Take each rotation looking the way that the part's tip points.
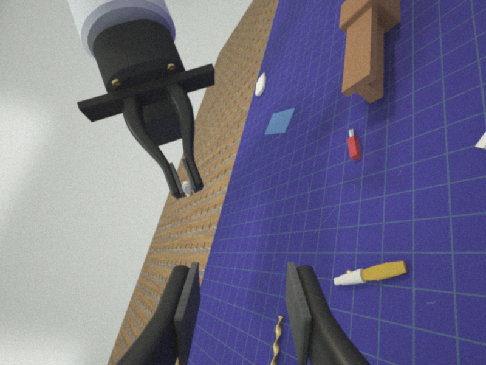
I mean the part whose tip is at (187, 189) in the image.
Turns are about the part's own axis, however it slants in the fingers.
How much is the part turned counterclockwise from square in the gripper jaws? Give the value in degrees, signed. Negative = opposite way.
0
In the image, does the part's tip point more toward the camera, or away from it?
Toward
